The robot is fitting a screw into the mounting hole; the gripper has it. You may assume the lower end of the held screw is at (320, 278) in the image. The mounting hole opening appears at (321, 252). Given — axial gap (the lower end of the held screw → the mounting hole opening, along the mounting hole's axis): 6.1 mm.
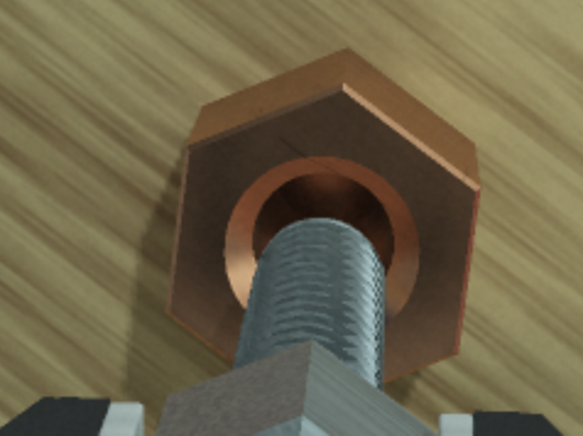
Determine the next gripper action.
It's lined up and straight, so slide it straight in.
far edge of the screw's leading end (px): (312, 340)
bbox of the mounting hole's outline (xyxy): [249, 181, 394, 322]
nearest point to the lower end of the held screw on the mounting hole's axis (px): (317, 284)
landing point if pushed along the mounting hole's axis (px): (324, 247)
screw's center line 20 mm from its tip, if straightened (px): (303, 410)
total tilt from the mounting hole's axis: 0.0 degrees
